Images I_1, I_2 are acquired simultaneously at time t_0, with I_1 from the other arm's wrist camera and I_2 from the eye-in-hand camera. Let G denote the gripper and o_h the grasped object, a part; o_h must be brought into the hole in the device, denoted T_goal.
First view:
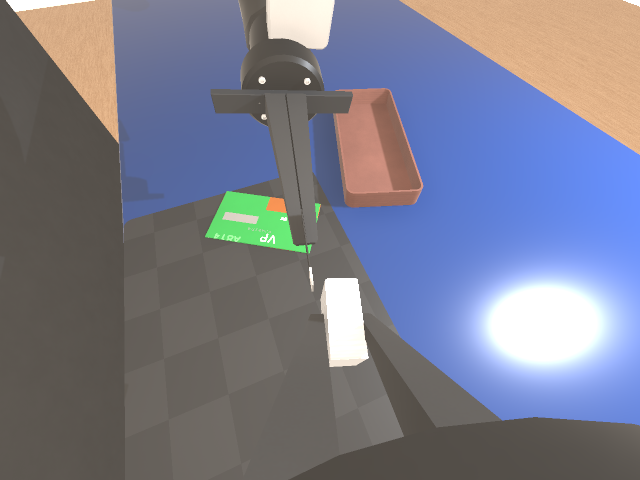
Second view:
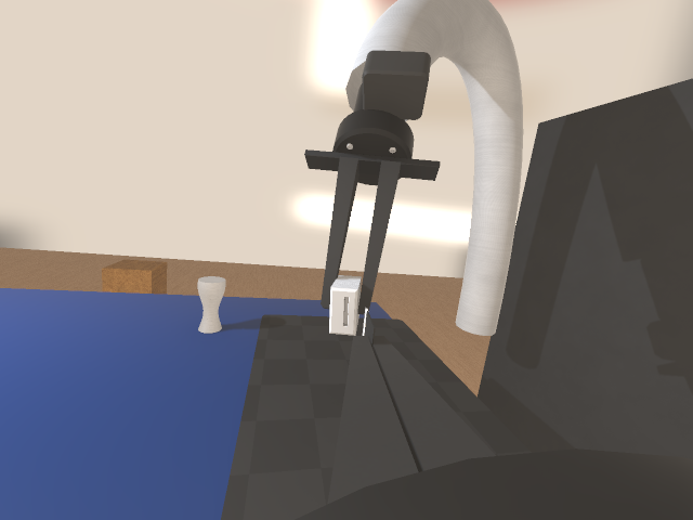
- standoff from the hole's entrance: 1.4 mm
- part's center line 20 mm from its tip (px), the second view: (367, 330)
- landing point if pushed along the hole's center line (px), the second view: (364, 320)
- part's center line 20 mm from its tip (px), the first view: (307, 256)
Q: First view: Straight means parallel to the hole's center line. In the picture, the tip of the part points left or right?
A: right
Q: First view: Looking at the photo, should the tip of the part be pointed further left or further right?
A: It should be pointed further left.
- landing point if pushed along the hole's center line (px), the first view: (312, 290)
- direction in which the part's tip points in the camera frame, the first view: [0.16, 0.91, -0.38]
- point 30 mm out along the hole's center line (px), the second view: (339, 331)
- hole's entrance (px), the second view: (345, 311)
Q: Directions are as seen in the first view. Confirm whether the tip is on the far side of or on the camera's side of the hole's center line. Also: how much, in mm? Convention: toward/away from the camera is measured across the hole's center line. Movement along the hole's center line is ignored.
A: 3.4 mm to the far side
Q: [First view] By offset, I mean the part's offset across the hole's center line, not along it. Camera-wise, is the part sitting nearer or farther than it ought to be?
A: farther
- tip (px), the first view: (312, 288)
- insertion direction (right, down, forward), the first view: [0.06, 0.86, -0.51]
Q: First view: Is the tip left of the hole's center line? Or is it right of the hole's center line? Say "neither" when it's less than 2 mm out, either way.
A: left
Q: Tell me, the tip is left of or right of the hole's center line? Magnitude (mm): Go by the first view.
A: 12.3 mm left
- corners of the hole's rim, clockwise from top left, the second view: (344, 297), (348, 297), (347, 326), (343, 326)
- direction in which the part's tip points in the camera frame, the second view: [-0.01, -0.03, 1.00]
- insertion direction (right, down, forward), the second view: [0.11, -0.15, 0.98]
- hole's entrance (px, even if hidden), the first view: (334, 287)
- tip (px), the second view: (364, 321)
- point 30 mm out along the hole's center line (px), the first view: (330, 241)
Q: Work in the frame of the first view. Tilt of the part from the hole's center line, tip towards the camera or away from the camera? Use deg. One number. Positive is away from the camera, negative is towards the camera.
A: 8
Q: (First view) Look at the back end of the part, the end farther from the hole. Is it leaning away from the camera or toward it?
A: Toward it
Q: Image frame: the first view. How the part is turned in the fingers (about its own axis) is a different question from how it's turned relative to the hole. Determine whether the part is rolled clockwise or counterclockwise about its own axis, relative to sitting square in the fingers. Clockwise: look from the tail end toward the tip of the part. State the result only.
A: clockwise
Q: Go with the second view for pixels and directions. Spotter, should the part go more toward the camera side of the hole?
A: Yes
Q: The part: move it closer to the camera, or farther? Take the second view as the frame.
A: Closer
